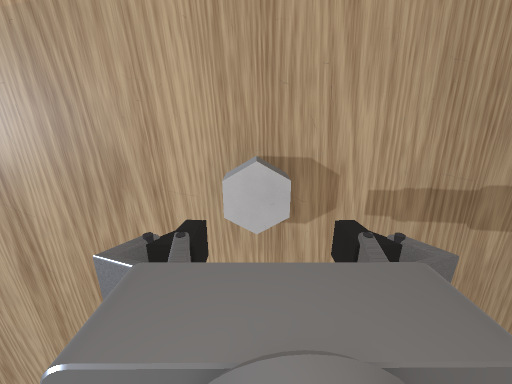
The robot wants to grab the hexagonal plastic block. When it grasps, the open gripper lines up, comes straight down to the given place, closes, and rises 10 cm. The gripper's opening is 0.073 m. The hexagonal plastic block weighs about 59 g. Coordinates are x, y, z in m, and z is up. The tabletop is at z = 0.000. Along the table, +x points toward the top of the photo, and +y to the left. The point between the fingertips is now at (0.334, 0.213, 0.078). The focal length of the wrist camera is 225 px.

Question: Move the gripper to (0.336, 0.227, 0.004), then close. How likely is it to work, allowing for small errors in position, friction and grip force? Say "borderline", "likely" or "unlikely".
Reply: likely

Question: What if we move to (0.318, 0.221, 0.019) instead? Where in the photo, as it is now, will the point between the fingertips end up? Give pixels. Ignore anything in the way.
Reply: (255, 219)

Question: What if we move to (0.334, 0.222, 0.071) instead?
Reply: (254, 231)
